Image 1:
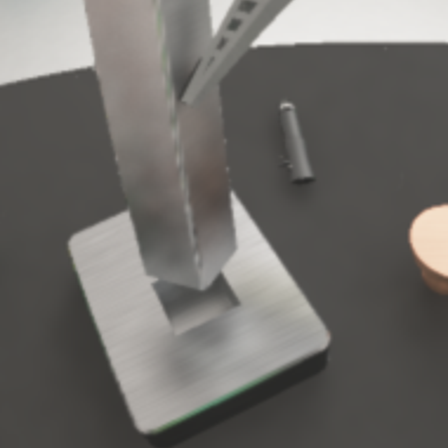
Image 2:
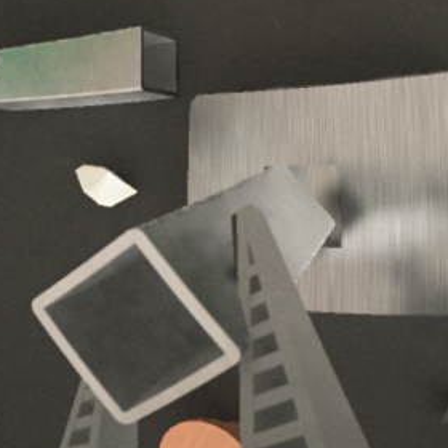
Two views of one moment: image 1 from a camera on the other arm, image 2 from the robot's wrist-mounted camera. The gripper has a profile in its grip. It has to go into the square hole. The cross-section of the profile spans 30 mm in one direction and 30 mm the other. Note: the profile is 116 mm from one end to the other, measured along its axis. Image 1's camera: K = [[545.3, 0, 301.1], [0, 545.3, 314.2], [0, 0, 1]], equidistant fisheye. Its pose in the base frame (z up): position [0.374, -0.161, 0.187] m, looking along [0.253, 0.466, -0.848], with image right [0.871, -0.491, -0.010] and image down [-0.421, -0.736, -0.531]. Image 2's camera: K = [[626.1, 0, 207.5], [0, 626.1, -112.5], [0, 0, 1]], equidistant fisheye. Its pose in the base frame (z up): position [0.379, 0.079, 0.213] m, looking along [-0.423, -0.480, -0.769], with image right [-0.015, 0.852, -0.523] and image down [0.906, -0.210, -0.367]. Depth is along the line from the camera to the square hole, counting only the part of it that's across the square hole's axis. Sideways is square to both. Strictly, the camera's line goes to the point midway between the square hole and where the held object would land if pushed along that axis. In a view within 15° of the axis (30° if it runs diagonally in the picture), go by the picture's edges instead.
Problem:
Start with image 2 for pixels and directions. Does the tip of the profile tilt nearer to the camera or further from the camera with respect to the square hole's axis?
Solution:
Further
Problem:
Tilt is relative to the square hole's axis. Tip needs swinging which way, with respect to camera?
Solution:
Toward the camera.
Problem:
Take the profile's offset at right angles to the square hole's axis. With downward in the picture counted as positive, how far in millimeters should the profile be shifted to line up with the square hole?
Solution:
-2.8 mm
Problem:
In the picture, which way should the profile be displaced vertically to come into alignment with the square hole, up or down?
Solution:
Up
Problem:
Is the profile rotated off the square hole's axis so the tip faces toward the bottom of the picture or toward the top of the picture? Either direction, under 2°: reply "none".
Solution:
Up
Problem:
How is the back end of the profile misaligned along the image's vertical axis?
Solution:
Tilted down
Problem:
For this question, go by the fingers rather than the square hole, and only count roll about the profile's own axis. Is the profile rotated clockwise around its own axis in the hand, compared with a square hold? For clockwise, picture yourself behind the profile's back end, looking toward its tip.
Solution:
No
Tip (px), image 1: [191, 260]
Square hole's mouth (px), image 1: [194, 293]
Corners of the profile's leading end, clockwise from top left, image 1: [180, 234], [239, 246], [204, 291], [142, 274]
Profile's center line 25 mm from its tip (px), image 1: [182, 210]
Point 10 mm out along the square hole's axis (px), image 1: [190, 280]
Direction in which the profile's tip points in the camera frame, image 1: [0.03, 0.72, 0.69]
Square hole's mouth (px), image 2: [301, 206]
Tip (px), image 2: [276, 218]
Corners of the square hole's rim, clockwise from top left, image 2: [264, 166], [341, 164], [341, 247], [263, 245]
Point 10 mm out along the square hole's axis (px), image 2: [291, 208]
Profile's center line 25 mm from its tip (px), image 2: [258, 233]
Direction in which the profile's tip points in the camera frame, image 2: [0.32, 0.31, 0.90]
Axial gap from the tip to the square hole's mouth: 22.4 mm
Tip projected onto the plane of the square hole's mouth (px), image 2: [302, 213]
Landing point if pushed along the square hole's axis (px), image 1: [200, 290]
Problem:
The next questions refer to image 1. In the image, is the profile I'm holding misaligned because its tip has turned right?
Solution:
No
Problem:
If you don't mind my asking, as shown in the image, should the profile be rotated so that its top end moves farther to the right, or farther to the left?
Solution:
Its top end should move 3.6° farther to the left.
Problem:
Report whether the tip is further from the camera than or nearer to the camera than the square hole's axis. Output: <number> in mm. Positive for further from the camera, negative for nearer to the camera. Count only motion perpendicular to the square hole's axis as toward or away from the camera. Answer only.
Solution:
0.6
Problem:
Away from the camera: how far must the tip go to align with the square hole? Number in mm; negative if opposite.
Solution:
-0.6
